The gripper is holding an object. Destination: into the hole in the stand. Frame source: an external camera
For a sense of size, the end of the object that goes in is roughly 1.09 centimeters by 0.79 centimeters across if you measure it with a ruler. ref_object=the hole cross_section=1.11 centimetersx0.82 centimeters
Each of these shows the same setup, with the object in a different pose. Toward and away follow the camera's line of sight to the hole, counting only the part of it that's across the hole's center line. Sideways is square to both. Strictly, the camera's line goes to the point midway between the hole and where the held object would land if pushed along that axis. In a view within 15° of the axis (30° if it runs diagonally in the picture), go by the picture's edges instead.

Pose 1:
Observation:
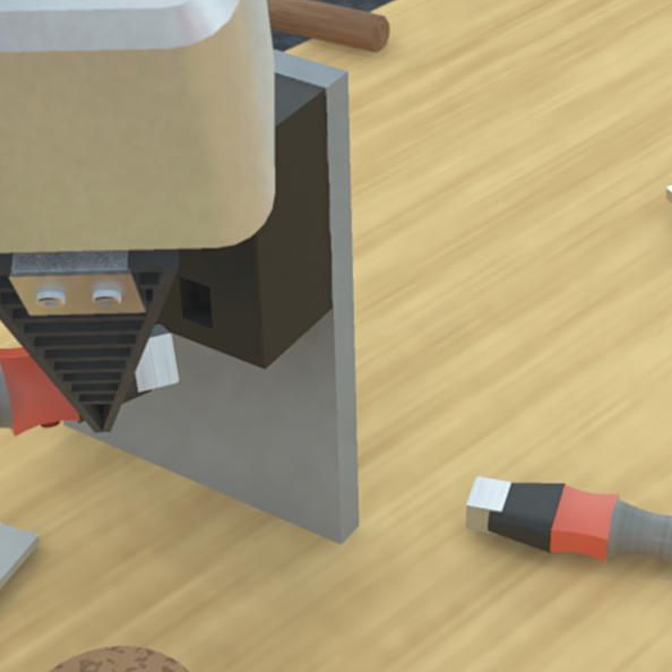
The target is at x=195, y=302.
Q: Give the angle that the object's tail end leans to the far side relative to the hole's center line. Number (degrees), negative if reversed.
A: 24
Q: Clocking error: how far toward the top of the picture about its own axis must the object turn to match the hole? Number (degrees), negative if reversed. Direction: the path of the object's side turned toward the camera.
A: -19

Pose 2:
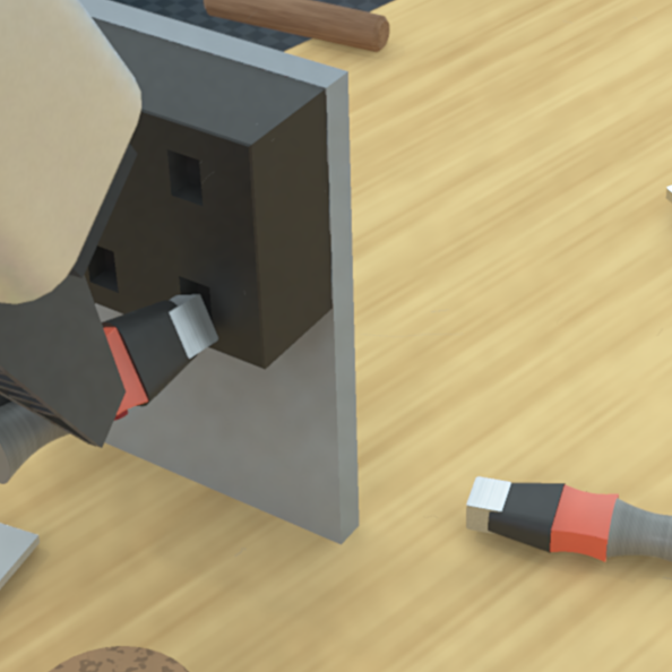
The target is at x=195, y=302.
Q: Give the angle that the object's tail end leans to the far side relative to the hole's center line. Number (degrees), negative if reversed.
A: 7
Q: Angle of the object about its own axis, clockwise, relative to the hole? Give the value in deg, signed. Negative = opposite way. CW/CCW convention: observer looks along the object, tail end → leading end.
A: -27

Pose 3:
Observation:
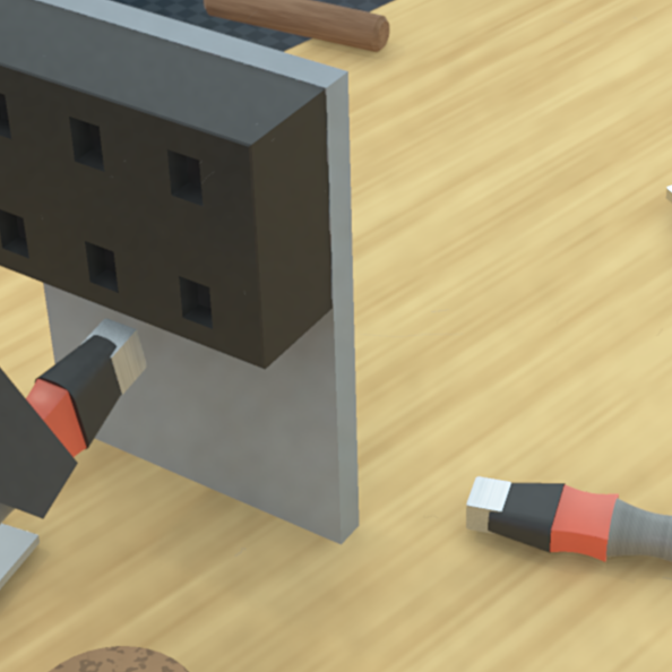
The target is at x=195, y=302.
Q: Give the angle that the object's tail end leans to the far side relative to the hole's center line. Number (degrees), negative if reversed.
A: 7
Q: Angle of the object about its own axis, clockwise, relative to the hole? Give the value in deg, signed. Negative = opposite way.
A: 0

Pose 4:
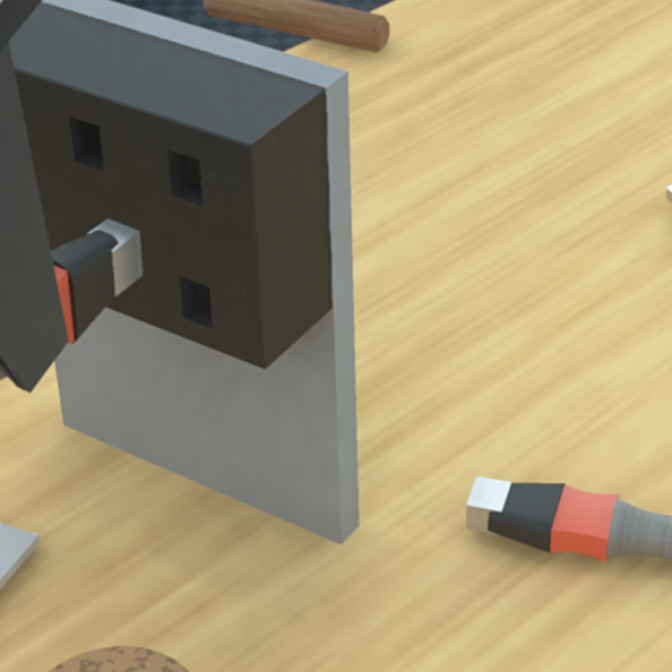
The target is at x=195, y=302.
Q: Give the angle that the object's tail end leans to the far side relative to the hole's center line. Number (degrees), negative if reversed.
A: 0
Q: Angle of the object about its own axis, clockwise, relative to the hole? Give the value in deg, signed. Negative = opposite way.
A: 2
